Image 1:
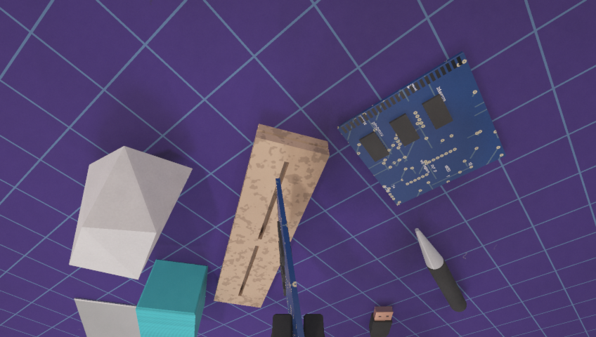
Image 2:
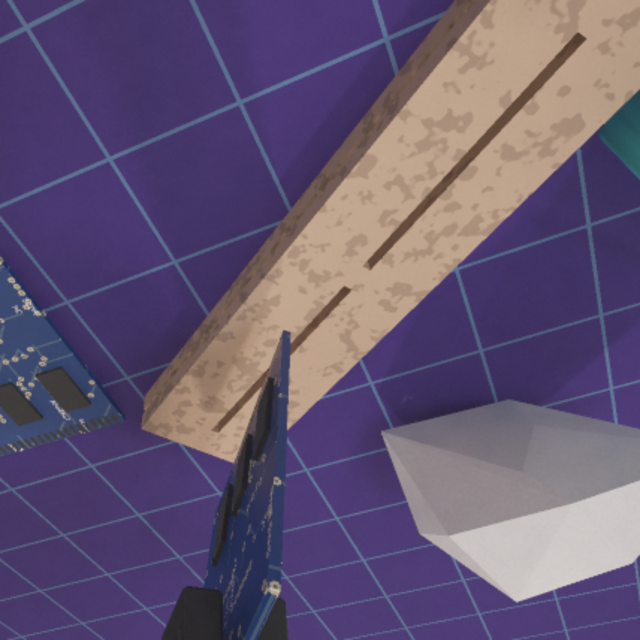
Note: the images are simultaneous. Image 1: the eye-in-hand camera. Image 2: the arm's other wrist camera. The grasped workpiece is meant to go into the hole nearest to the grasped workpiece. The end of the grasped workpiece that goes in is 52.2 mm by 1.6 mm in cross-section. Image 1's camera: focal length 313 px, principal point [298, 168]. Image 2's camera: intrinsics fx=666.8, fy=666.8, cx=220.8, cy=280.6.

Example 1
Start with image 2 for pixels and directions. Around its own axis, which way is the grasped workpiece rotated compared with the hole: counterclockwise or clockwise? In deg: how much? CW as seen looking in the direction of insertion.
Counterclockwise, 17°
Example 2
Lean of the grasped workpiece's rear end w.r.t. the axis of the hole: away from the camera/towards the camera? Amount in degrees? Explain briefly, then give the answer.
If it were straight, the grasped workpiece would be seen about 51° from end-on
It's seen about 41° from end-on
Its rear end leans 51 - 41 = 10° towards the camera, so its leading end points away from the camera
=> Towards, 10°
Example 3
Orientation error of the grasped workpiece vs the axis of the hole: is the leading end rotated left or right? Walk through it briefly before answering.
Leading end at [249, 430]
30 mm back along its center line: [236, 547]
If it were straight, that would be at [255, 567]
The difference has a component of 17.2 px left
At about 5.79 px/mm, that's 17.2 / 5.79 = 3.0 mm
Its rear end leans asin(3.0 / 30) = 6° that way, so its leading end points right
=> Right
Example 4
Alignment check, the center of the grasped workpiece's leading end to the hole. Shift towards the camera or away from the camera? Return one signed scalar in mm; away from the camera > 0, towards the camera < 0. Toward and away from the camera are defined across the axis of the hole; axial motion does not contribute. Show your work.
Image 2: leading end at [249, 430], hole at [274, 366]
Image 1: leading end at [279, 218], hole at [271, 204]
Let g be the gap along the axis, d the offset away from image 2's camera, and s the offset to the right in image 2
s ≈ -6.3 mm
In image 2 it looks 12.7 mm out along the axis: 0.72 g + 0.69 d + 0.02 s = 12.7
In image 1 it looks 5.5 mm out along the axis: 0.71 g - 0.63 d + 0.3 s = 5.5
Solving: g = 14.0 mm, d = 4.0 mm
=> -4.0
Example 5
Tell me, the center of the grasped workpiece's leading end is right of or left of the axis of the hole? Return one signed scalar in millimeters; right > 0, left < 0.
-6.3
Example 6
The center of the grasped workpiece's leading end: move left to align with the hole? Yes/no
No
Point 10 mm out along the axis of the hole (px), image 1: [270, 221]
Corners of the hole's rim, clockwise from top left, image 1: [284, 161], [289, 162], [261, 239], [257, 238]
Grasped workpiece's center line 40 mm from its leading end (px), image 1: [293, 318]
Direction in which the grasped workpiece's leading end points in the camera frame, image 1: [-0.15, -0.73, 0.67]
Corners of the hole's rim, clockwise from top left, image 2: [343, 286], [351, 290], [218, 432], [211, 429]
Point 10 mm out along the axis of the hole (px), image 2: [277, 401]
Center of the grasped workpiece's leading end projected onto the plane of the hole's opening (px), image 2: [247, 380]
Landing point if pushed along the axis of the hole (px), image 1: [281, 195]
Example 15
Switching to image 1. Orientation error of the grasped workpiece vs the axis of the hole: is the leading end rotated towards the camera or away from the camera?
Towards
